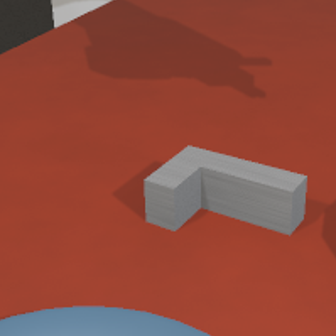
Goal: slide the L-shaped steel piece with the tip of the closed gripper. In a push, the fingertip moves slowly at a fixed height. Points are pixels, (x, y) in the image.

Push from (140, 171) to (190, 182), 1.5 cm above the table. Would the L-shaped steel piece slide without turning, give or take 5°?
Yes.

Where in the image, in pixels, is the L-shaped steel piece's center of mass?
(219, 189)

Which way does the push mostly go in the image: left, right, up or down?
right
